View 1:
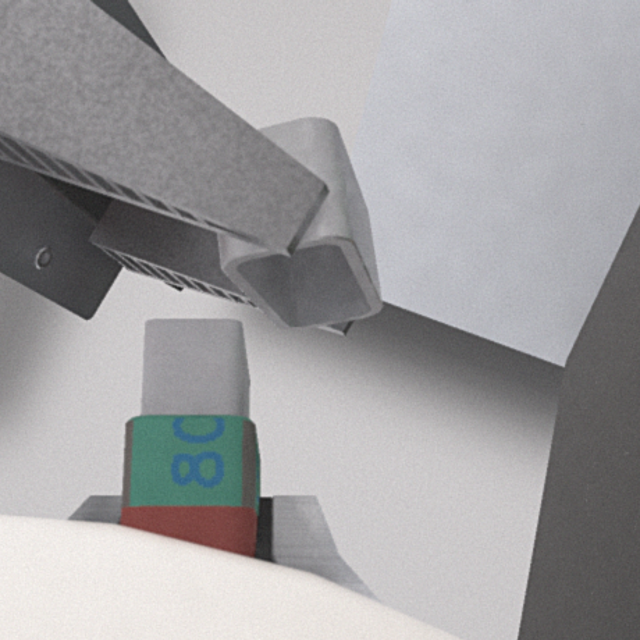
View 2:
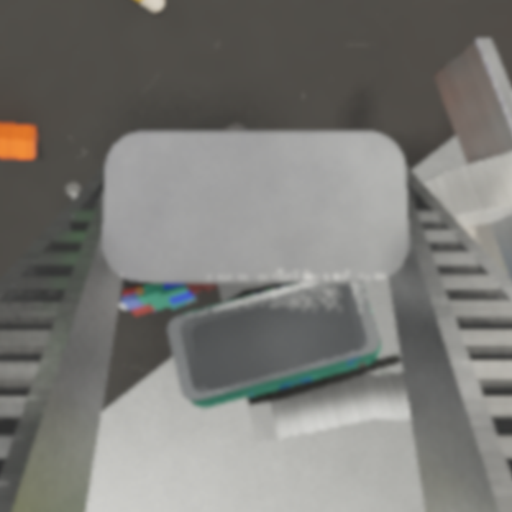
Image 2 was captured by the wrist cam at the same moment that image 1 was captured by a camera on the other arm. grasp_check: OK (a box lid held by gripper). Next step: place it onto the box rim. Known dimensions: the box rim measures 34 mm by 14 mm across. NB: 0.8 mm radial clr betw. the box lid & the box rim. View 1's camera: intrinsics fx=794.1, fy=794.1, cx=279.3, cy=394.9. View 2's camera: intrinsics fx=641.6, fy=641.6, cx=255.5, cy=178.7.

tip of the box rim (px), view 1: [203, 354]
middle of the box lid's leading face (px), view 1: [310, 291]
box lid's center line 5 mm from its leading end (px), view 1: [306, 262]
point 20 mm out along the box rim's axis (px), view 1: [206, 240]
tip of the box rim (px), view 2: [272, 334]
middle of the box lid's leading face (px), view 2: [255, 220]
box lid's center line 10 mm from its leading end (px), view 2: [255, 212]
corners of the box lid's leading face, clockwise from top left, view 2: [132, 159], [378, 159], [382, 283], [128, 283]
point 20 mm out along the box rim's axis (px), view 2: [267, 327]
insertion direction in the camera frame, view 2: [0.06, 0.28, 0.96]
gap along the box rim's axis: 1.01 cm
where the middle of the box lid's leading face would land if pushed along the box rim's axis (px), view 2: [258, 232]
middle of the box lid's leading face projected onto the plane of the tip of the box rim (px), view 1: [311, 350]
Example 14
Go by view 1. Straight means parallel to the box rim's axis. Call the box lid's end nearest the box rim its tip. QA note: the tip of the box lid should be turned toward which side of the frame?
Left
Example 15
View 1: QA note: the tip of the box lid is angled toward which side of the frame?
Right
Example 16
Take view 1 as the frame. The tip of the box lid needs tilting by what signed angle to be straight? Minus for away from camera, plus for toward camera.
+2°
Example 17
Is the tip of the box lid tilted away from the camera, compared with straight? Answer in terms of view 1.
Yes
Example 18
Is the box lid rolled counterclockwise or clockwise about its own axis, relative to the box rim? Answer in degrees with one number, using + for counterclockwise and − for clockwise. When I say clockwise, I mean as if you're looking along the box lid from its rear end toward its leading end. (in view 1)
-15
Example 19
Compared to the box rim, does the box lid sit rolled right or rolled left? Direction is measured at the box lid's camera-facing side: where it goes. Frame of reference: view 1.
left
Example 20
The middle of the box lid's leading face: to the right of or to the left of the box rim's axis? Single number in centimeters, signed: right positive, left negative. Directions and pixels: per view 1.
1.72
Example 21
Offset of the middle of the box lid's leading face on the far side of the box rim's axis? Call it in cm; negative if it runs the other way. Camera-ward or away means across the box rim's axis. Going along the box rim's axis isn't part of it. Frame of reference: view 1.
-0.27
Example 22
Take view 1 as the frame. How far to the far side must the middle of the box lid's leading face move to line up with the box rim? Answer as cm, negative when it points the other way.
0.27
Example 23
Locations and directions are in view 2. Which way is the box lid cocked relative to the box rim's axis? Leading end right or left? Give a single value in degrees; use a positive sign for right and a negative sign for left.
-3
